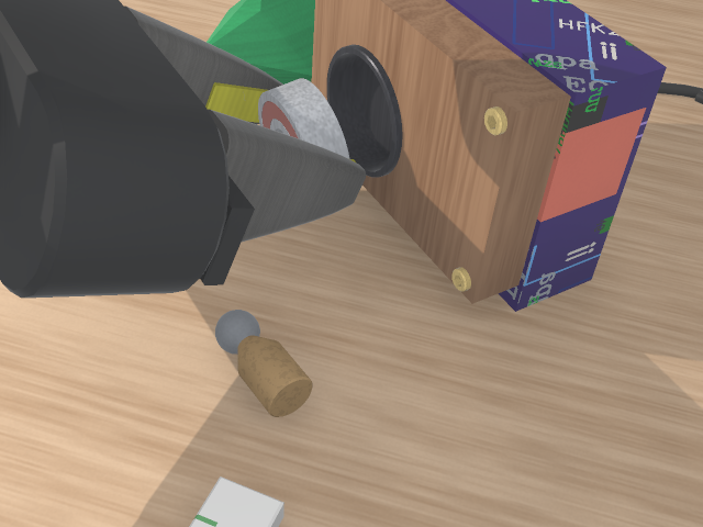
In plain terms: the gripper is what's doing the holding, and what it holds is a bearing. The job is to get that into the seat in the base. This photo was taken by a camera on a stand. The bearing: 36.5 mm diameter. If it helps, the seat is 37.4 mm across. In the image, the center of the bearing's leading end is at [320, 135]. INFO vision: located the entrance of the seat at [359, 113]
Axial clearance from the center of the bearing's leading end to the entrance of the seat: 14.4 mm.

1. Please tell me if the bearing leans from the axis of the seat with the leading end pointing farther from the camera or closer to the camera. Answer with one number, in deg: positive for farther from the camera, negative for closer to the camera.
-5
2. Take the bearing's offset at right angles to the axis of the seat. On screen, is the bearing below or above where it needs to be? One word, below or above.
below
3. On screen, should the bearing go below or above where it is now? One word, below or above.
above
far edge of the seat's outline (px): [333, 120]
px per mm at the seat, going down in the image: 3.3
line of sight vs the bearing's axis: 70 deg
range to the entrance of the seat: 28.4 cm
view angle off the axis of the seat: 62 deg
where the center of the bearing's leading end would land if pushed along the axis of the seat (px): [360, 124]
